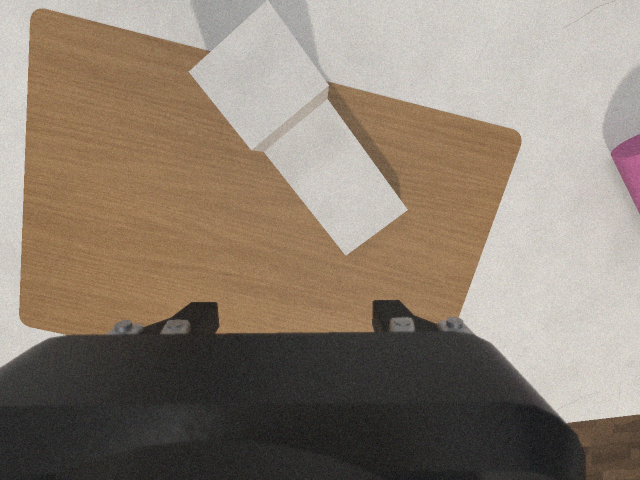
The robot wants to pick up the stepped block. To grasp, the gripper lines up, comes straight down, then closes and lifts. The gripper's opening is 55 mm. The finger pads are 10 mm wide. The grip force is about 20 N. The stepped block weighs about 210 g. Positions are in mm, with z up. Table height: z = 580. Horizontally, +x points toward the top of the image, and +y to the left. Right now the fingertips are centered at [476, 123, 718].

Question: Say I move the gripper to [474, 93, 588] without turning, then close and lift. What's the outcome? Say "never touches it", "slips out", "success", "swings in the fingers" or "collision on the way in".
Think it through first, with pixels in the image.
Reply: Open fingertips: [312, 238] and [387, 237]
Their height above the table: 8 mm
Way in: clear.
The fingers overlap it by 9 mm from their tips.
They meet a corner or a slope.
That's too steep for friction to hold.
Answer: slips out
